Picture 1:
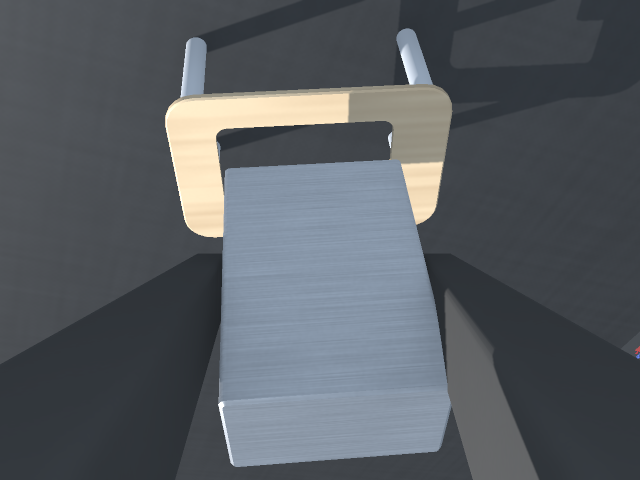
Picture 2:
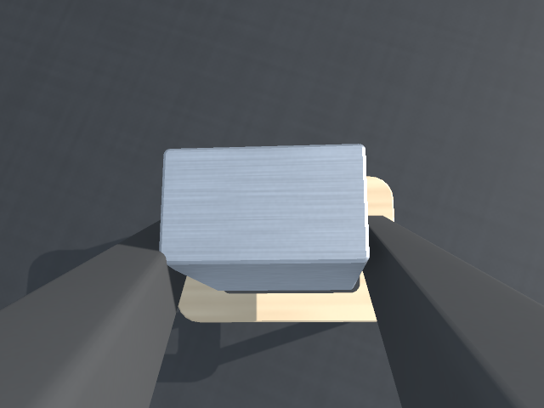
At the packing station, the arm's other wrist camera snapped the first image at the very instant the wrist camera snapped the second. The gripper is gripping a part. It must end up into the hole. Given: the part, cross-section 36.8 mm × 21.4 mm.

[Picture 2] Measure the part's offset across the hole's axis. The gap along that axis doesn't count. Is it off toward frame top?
No
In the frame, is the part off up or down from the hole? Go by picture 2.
down
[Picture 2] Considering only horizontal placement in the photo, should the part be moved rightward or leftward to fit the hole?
It should be moved rightward.
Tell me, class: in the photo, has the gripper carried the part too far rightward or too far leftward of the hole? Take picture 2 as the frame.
It has carried it too far leftward.
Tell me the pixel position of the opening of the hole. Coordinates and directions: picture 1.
[306, 167]
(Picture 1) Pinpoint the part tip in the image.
[313, 199]
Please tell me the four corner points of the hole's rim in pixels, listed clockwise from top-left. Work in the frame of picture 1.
[214, 129], [394, 120], [387, 201], [225, 210]
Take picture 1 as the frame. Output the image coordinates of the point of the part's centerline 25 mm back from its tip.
[322, 287]
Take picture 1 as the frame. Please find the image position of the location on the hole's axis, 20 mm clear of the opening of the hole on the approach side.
[312, 227]
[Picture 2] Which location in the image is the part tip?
[283, 250]
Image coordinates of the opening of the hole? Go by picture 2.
[289, 250]
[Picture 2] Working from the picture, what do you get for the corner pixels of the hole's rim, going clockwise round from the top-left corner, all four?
[222, 210], [357, 208], [360, 292], [220, 293]
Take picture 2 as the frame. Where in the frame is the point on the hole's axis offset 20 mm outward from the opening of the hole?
[285, 238]
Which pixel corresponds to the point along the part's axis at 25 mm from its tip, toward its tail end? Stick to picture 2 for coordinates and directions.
[276, 233]
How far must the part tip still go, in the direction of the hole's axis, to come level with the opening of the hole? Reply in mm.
13.4 mm
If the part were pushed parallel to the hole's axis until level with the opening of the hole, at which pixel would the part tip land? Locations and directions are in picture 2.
[286, 257]
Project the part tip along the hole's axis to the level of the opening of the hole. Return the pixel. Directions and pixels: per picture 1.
[309, 160]
